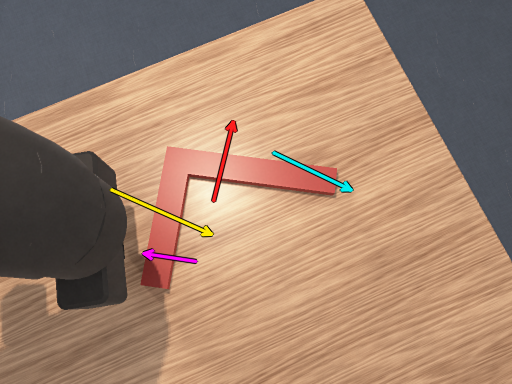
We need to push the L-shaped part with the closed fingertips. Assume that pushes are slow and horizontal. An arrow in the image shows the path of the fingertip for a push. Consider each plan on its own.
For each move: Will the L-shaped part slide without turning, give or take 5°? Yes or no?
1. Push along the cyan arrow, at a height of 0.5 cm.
No
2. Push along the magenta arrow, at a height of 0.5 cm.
No
